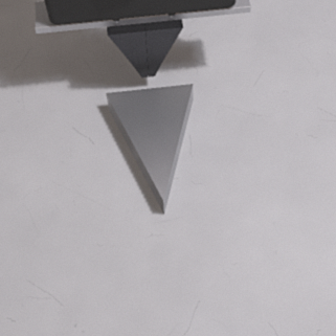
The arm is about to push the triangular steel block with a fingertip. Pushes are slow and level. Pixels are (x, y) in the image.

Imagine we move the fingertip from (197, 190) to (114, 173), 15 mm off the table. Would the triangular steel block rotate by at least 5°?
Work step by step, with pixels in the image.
In the image, it goes mostly left.
The center of mass is at (154, 131).
The push's line passes below the center of mass.
Pushing left, below the center of mass, turns it clockwise.
Answer: Yes
